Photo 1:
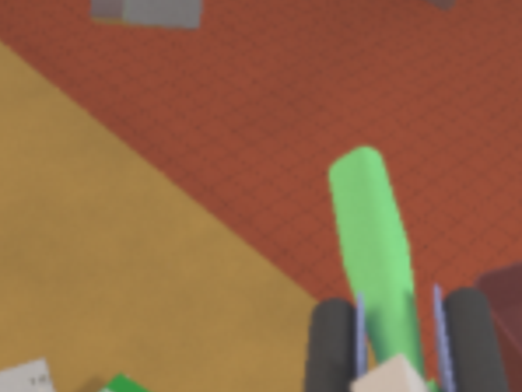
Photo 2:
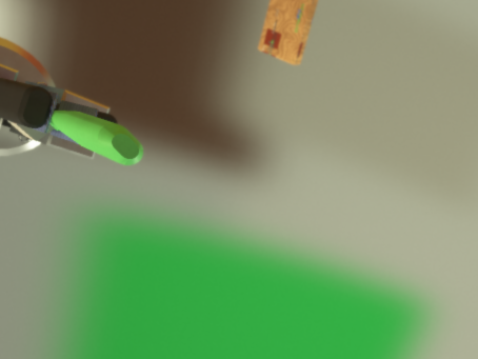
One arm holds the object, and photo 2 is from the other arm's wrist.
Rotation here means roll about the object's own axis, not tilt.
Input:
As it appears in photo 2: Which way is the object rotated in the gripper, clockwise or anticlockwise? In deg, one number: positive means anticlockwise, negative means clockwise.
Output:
-28
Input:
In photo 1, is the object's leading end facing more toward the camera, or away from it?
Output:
Away
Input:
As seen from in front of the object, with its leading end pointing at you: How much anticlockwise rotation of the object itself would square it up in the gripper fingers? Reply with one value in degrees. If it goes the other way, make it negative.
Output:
28
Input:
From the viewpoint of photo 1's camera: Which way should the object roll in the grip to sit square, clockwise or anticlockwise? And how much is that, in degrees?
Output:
28° clockwise
